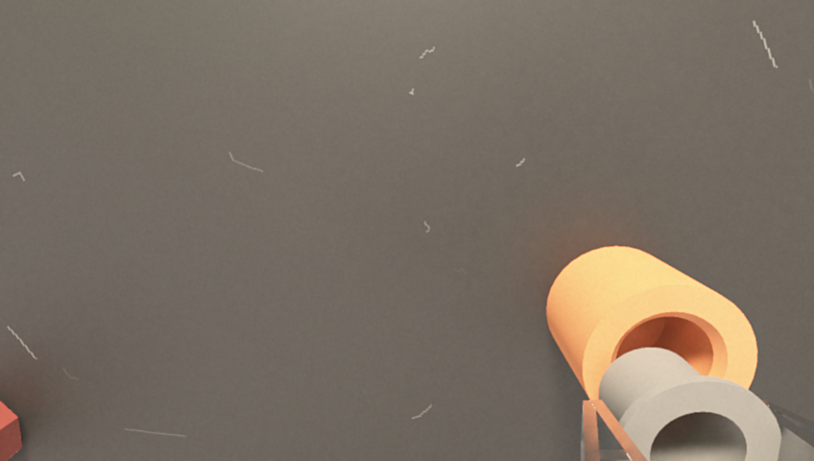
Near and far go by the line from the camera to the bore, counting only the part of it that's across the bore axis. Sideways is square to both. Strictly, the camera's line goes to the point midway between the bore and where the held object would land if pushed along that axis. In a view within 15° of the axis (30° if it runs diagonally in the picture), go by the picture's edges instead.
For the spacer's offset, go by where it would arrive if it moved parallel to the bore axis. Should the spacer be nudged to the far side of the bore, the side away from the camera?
No
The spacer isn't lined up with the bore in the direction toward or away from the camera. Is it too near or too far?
Too far
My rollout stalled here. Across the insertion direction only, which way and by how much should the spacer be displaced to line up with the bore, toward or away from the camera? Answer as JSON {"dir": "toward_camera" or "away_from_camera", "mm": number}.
{"dir": "toward_camera", "mm": 0.9}
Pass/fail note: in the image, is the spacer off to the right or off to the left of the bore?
Off to the left
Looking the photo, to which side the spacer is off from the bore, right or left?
Left
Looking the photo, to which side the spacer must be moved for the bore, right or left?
Right
